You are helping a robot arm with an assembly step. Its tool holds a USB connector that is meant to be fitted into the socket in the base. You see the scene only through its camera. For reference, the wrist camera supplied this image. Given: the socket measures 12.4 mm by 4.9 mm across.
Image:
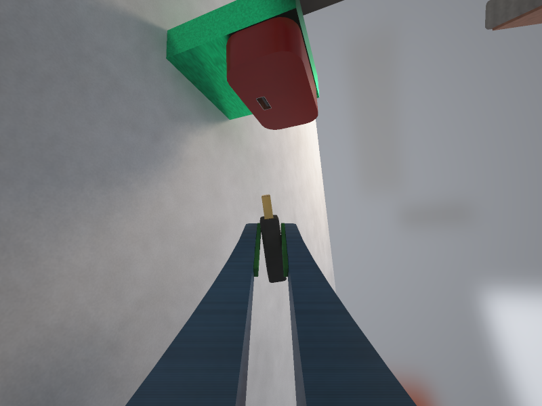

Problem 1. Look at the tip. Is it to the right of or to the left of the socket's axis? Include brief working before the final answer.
Tip at (265, 195), socket at (264, 103)
Gap along the axis ≈ 58.8 mm
Pushed straight in, it lands at (261, 95)
Its miss has a component of 2.2 px to the left
Scale that way ≈ 1.69 px/mm
Offset = 2.2 / 1.69 = 1.3 mm
Answer: left

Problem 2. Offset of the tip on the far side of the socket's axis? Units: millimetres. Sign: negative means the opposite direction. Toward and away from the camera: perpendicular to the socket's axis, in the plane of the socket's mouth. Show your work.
Tip at (265, 195), socket at (264, 103)
Gap along the axis ≈ 58.8 mm
Pushed straight in, it lands at (261, 95)
Its miss has a component of 7.9 px nearer to the camera
Scale that way ≈ 1.05 px/mm
Offset = 7.9 / 1.05 = 7.5 mm
Answer: -7.5

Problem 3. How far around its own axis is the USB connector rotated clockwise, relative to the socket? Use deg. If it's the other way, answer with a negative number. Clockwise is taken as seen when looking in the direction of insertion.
20

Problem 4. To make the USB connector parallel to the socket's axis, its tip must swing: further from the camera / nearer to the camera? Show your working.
If it were straight, the USB connector would be seen about 77° from end-on
It's seen about 93° from end-on
Its back end leans 93 - 77 = 16° further from the camera, so its tip points nearer to the camera
Answer: further

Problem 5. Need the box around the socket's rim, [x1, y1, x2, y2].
[256, 96, 271, 109]

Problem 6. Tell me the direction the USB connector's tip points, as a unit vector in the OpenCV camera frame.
[-0.14, -0.99, -0.08]

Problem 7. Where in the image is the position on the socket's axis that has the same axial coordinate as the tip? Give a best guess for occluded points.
(268, 198)
